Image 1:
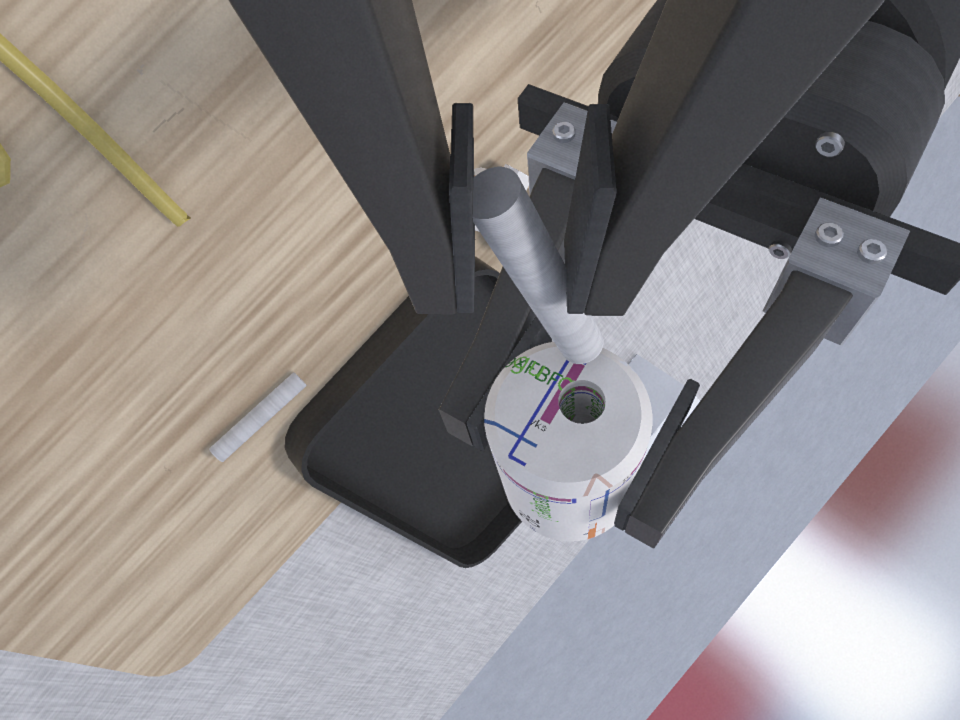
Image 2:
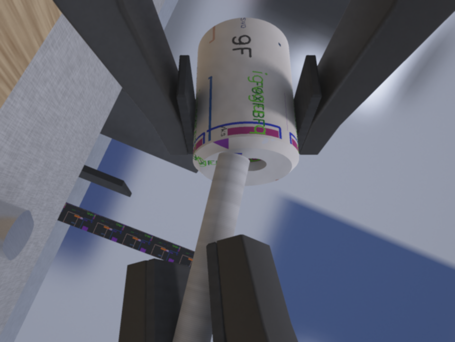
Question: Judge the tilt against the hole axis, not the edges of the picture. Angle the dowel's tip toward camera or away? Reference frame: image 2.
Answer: away

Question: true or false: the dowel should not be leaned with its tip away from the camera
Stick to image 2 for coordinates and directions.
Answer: false

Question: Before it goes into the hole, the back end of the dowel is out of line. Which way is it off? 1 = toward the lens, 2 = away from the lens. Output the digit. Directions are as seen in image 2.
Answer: 2

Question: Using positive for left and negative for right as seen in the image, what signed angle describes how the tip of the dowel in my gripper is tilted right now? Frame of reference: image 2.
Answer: -13°

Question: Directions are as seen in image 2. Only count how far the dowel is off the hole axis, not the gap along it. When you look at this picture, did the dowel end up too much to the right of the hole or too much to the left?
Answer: left

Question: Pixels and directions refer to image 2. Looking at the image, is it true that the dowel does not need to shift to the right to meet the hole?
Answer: No

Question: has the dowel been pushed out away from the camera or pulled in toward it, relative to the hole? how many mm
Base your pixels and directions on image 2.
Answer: pulled in toward the camera, 9 mm

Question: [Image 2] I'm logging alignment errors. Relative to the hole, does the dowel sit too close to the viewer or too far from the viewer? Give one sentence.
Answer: It sits too close to the viewer.

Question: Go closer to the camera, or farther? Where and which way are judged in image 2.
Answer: Farther.
